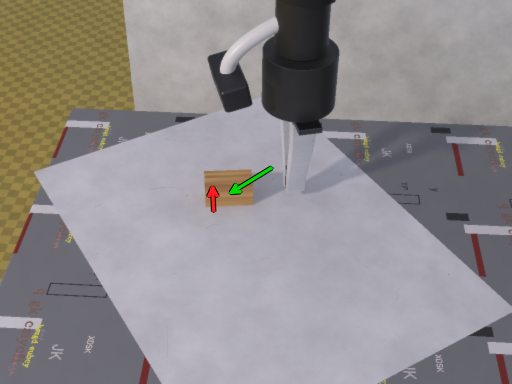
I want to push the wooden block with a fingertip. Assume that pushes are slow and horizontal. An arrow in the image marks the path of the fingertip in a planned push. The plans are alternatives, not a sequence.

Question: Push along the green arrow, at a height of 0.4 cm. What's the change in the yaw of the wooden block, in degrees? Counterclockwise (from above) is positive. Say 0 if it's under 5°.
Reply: -33

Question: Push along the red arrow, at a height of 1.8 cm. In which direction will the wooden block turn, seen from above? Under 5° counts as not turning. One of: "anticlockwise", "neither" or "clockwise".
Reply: clockwise

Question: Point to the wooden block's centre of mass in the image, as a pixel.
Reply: (228, 188)
